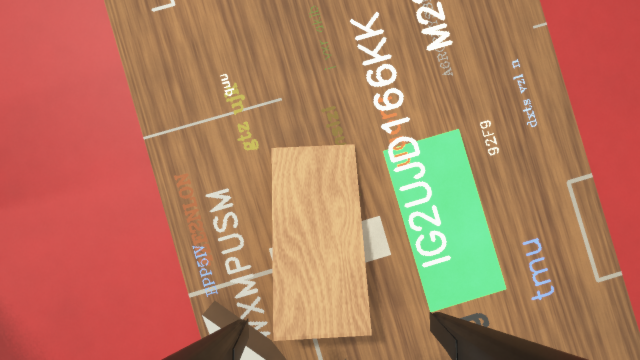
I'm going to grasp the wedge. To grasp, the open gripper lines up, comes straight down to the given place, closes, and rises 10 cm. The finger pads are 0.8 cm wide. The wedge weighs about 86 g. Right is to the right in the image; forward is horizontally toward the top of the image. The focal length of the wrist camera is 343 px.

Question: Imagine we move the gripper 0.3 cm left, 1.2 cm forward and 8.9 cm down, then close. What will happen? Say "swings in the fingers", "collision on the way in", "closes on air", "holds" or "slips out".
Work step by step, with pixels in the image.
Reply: Open fingertips: [268, 256] and [379, 252]
Their height above the table: 1.0 cm
Way in: clear.
The fingers overlap it by 1.7 cm from their tips.
Width at the pads: 5.7 cm
Once gripped, the pads press on it head-on.
Weight: about 86 g
Center of mass: [318, 257], 0.2 cm horizontally from the middle of where it's gripped
The pads can hold that.
Answer: holds

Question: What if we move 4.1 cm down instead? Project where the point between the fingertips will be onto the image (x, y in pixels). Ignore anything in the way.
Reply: [333, 293]

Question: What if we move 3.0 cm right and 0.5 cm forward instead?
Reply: [411, 312]

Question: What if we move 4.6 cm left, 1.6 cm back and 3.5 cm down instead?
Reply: [244, 328]

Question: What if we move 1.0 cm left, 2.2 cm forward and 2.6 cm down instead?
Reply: [315, 257]

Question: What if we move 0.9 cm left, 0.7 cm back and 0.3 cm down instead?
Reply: [318, 338]

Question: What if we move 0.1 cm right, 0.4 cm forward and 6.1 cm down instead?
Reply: [333, 275]

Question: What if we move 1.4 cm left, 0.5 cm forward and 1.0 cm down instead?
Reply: [305, 305]
